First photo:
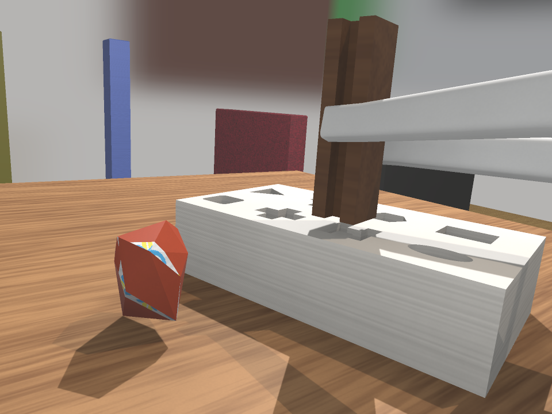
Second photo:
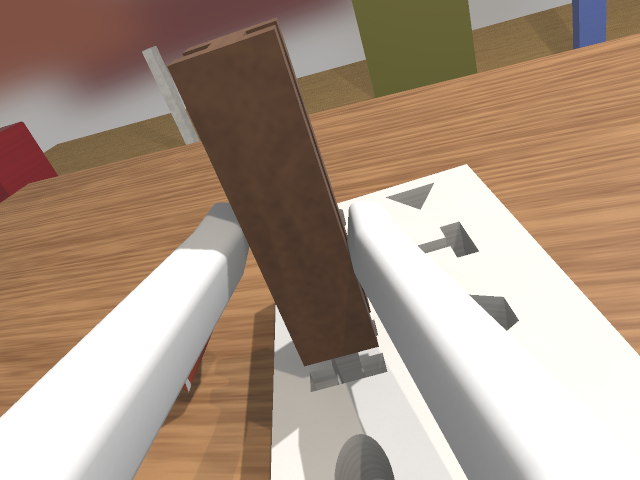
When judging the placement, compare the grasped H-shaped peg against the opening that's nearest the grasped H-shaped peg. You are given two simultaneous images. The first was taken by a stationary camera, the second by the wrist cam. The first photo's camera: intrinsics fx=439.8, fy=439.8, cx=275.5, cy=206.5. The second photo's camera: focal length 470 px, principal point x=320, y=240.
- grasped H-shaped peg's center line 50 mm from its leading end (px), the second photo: x=282, y=186
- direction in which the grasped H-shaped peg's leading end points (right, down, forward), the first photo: [-0.06, 0.97, 0.22]
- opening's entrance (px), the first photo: x=350, y=230
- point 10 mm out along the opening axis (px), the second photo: x=335, y=329
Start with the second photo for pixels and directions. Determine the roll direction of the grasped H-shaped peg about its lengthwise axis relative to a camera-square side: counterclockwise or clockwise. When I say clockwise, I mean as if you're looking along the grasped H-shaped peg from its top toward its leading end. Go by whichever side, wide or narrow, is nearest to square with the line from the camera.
clockwise
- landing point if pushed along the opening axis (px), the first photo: x=342, y=228
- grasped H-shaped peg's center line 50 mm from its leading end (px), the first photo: x=355, y=107
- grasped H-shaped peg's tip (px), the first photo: x=344, y=216
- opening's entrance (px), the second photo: x=344, y=353
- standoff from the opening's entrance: 0.61 cm
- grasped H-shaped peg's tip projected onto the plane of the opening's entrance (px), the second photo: x=343, y=344
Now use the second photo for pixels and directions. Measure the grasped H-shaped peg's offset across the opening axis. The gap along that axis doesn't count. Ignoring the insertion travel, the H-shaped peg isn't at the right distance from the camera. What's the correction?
Bring it closer to the camera.
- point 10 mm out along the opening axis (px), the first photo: x=352, y=210
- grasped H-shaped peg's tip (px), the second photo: x=337, y=330
